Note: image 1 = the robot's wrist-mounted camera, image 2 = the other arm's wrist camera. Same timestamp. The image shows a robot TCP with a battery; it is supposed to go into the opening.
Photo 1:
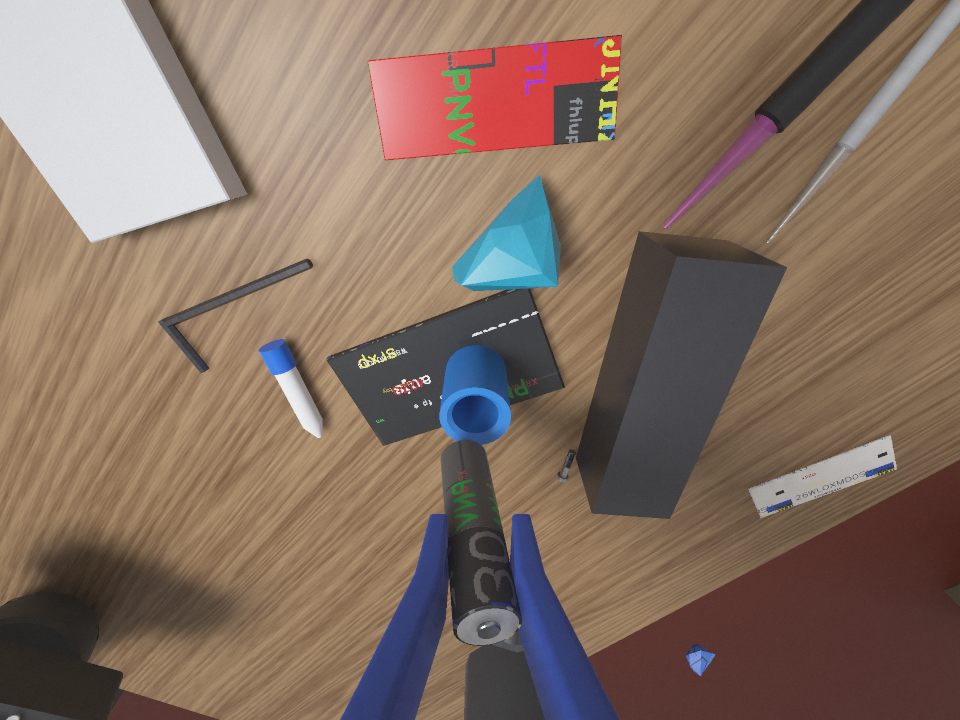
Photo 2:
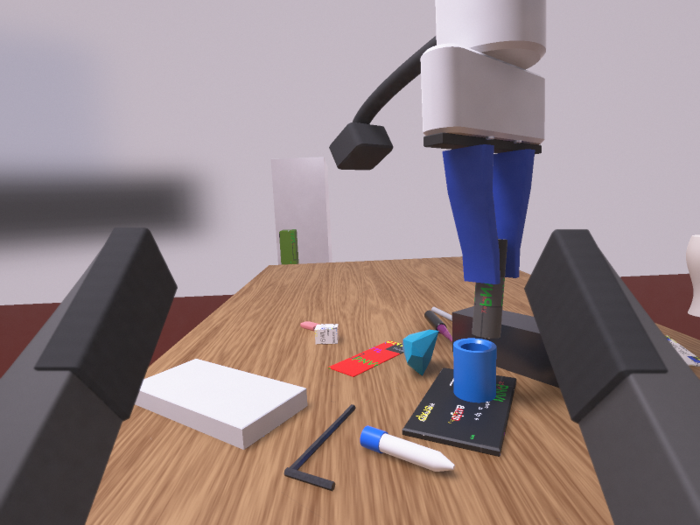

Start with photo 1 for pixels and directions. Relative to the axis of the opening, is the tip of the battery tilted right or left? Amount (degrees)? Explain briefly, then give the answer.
Tip at [463, 457]
50 mm back along its center line: [480, 574]
If it were straight, that would be at [457, 576]
The difference has a component of 22.7 px right
At about 3.43 px/mm, that's 22.7 / 3.43 = 6.6 mm
Its back end leans asin(6.6 / 50) = 8° that way, so its tip points left
Answer: 8° left
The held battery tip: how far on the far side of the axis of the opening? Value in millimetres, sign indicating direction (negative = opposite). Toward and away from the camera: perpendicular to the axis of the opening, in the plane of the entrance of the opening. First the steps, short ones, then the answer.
Photo 1: tip at [463, 457], opening at [475, 417]
Photo 2: tip at [486, 335], opening at [474, 345]
Let g be the gap along the axis, d the offset away from photo 1's camera, and s the offset to the right in photo 1
s ≈ -4.1 mm
In photo 1 it looks 15.7 mm out along the axis: 0.6 g + 0.8 d + 0.02 s = 15.7
In photo 2 it looks 6.7 mm out along the axis: 0.94 g - 0.19 d + 0.28 s = 6.7
Solving: g = 10.7 mm, d = 11.7 mm
Answer: 11.7
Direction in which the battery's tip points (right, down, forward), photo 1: [-0.13, -0.48, 0.87]
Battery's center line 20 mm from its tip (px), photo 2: [488, 306]
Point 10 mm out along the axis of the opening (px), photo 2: [474, 331]
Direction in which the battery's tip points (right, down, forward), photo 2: [-0.05, 1.00, 0.06]
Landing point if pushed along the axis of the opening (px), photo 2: [485, 350]
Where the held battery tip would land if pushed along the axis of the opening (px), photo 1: [464, 439]
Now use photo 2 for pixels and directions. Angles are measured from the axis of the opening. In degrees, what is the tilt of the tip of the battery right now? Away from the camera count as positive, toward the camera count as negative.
-7°
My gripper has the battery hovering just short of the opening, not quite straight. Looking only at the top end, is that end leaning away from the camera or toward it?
Away from the camera.
